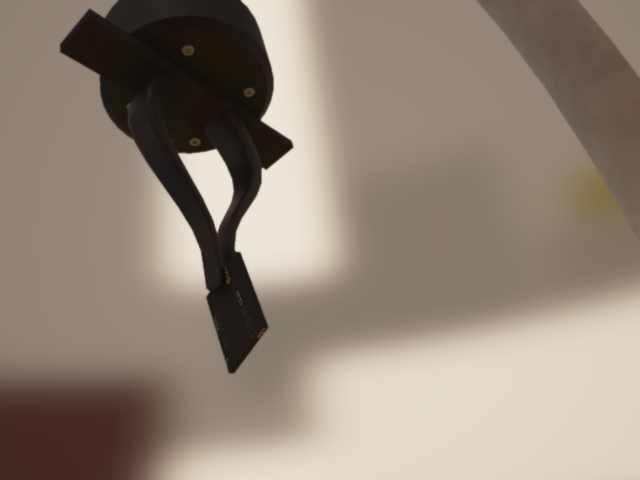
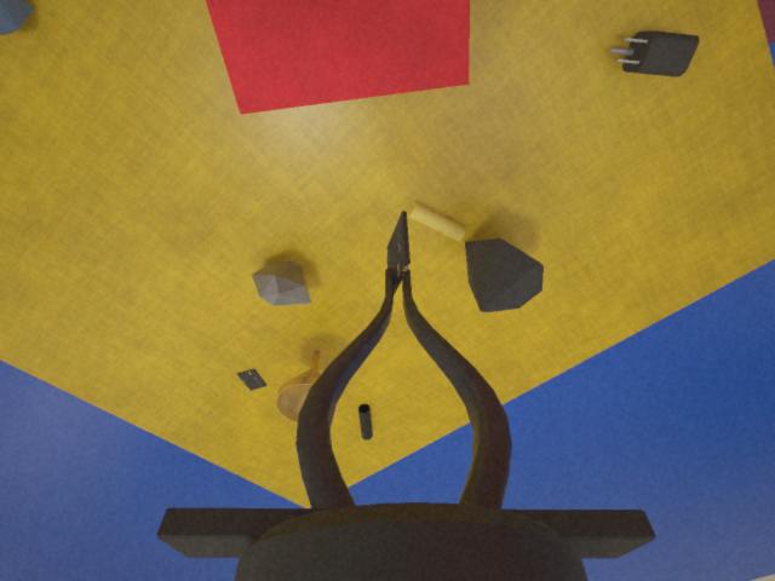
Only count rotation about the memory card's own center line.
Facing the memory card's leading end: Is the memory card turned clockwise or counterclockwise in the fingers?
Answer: counterclockwise

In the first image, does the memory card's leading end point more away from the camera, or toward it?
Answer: toward

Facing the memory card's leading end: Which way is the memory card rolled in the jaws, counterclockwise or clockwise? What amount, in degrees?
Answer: 15 degrees counterclockwise

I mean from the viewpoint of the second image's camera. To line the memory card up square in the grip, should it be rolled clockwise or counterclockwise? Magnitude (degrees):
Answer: 15 degrees counterclockwise
